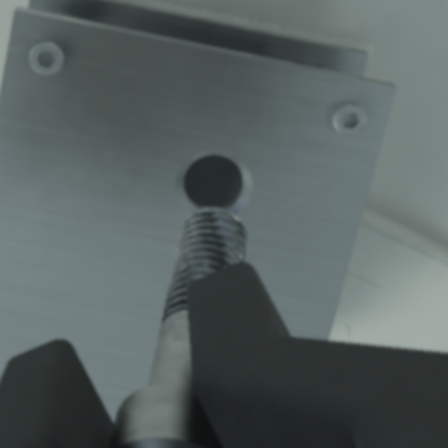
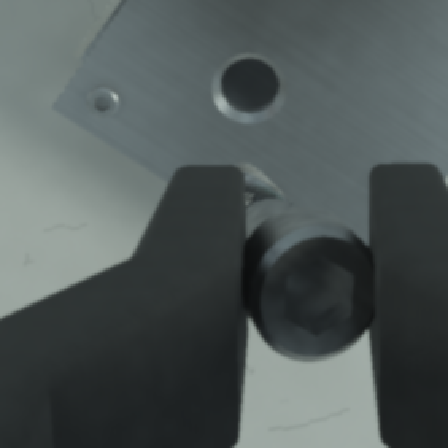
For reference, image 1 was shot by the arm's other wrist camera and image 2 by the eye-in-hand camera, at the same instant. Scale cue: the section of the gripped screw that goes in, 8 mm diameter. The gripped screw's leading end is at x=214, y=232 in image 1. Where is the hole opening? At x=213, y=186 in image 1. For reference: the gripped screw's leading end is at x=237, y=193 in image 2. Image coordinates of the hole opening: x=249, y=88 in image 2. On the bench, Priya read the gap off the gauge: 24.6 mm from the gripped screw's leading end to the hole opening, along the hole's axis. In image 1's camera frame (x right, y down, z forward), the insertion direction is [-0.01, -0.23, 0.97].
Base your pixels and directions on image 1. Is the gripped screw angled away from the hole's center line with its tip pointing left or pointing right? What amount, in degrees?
right, 11°
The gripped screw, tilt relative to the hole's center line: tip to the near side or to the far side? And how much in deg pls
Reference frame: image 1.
near side, 17°
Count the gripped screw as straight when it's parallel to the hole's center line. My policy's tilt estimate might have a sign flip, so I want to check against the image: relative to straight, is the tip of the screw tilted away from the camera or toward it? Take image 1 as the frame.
The tip is tilted toward the camera.
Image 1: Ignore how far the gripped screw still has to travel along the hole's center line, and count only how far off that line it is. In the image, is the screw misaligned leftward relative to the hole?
Yes
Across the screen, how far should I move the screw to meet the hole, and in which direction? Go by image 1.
0.7 mm to the right
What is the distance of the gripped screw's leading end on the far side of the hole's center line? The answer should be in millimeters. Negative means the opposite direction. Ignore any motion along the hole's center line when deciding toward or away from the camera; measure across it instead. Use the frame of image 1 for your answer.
-3.5
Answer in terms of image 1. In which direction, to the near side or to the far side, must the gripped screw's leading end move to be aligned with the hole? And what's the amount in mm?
far side, 3.5 mm
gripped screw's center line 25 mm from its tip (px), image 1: x=185, y=399
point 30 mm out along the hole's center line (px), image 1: x=226, y=278
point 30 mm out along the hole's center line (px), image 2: x=236, y=188
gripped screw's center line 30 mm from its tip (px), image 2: x=302, y=276
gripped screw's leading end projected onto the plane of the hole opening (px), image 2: x=247, y=111
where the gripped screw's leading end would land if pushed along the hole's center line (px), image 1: x=205, y=163
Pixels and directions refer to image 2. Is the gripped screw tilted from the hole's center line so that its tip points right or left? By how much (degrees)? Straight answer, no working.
left, 14°
